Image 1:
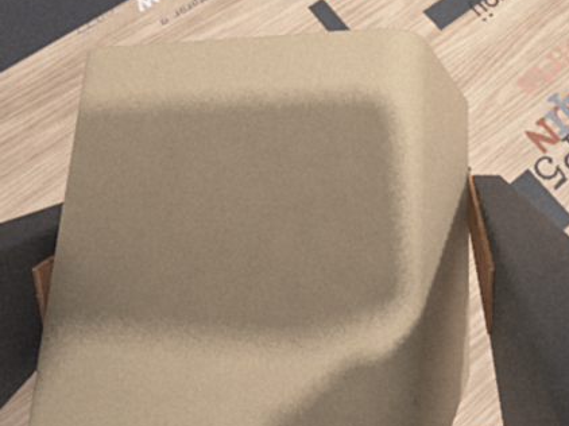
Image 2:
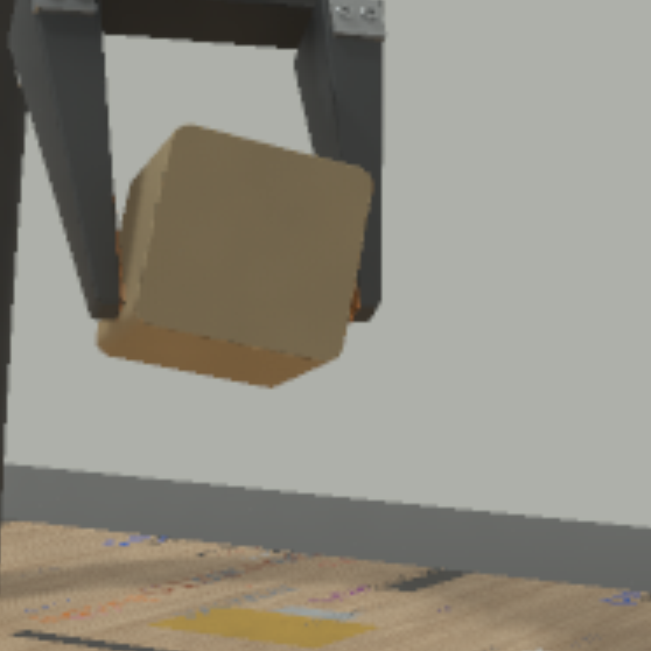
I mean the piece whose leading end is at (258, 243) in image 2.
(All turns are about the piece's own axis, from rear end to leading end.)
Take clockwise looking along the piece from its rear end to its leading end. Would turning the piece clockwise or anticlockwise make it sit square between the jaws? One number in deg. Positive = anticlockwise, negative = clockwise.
-12
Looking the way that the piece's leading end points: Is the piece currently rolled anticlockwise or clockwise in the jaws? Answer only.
anticlockwise
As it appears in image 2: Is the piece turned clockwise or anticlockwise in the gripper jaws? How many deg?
12 degrees clockwise
